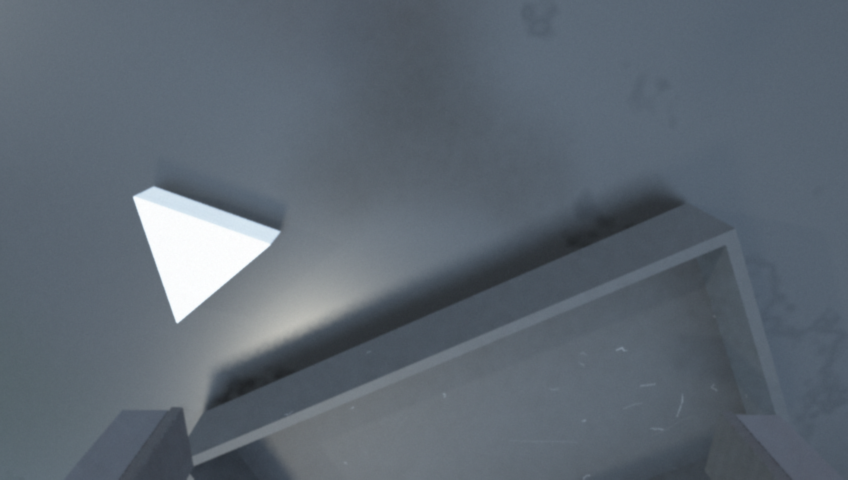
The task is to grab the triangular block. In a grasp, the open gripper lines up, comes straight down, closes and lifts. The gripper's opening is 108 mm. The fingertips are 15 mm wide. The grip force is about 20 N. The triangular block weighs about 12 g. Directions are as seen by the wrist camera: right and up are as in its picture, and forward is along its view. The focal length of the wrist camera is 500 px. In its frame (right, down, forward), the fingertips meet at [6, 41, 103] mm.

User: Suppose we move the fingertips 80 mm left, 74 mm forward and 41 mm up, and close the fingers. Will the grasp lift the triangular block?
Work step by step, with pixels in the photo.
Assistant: Open fingertips: [61, 238] and [367, 241]
Their height above the table: 7 mm
Way in: clear.
The fingers overlap it by 7 mm from their tips.
Width at the pads: 41 mm
Once gripped, the pads press on it about 5° from head-on.
Weight: about 12 g
Center of mass: [202, 249], 7 mm horizontally from the middle of where it's gripped
The pads can hold that.
Answer: Yes

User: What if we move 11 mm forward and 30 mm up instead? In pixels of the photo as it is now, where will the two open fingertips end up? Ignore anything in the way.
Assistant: [212, 287] and [683, 292]

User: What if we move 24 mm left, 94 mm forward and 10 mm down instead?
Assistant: [239, 369] and [513, 371]

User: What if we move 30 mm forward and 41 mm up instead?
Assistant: [240, 237] and [645, 242]

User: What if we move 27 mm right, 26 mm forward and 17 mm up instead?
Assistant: [339, 332] and [756, 336]
